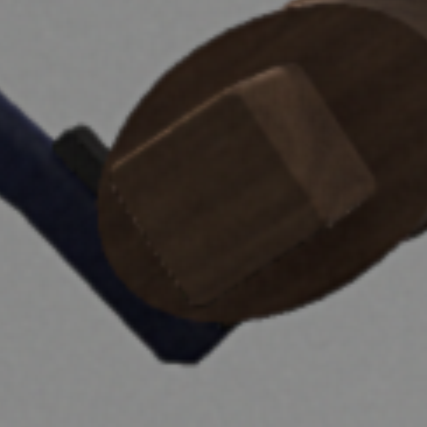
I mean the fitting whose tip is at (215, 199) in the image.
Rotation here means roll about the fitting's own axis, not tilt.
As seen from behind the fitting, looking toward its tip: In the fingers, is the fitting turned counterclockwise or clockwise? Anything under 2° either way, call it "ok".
Counterclockwise
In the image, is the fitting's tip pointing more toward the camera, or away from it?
Toward
